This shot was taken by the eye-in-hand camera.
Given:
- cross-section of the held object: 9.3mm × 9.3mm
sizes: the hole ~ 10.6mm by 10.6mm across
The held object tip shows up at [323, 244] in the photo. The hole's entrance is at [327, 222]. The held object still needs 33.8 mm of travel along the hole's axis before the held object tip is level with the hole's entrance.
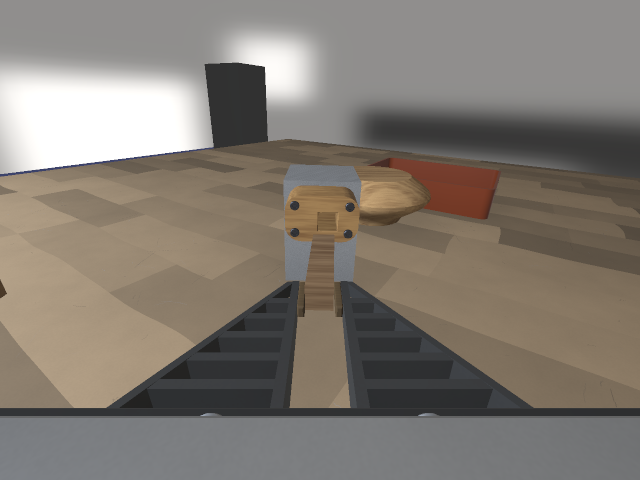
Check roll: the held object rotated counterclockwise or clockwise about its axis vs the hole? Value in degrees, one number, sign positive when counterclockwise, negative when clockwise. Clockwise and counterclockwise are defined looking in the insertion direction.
+2

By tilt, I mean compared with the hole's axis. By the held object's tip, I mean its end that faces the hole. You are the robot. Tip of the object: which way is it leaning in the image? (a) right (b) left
a

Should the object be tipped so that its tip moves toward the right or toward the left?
Its tip should move toward the left.

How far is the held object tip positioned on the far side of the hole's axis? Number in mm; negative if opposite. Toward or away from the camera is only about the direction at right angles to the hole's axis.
-3

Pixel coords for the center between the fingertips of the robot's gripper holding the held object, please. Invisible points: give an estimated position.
[319, 286]

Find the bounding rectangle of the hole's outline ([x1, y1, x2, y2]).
[317, 212, 337, 231]

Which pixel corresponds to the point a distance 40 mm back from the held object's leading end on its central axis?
[319, 296]

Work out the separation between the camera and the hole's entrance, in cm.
16.8 cm

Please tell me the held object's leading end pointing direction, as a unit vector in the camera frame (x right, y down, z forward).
[0.05, -0.42, 0.91]

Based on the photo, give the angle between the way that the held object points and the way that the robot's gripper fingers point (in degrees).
3°

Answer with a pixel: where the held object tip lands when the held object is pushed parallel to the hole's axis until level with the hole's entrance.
[323, 217]

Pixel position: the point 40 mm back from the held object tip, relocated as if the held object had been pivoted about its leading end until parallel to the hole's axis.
[325, 296]

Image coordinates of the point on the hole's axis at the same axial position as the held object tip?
[329, 249]

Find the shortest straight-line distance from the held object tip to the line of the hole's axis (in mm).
4 mm
